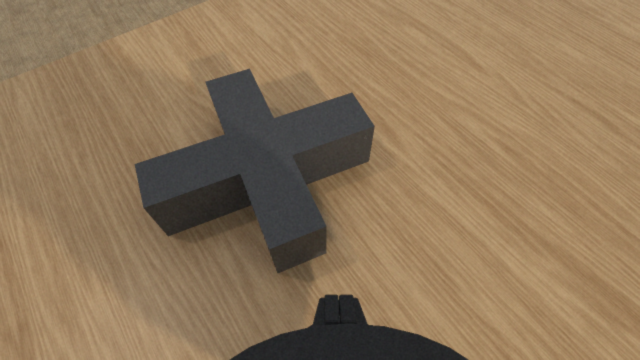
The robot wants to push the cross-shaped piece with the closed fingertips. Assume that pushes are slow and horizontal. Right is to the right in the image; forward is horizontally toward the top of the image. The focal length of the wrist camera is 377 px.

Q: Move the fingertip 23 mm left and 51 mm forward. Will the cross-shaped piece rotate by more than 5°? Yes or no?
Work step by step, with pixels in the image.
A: The push goes from [338, 319] to [285, 202].
In the image, it goes mostly up.
The center of mass is at [262, 162]. Projected to the push's height, it's at [259, 149].
The push's line passes through the center of mass.
Pushing up, through the center of mass, slides it with almost no turn.
Answer: No

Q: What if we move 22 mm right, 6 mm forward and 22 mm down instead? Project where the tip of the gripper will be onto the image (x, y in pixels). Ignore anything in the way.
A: [388, 315]
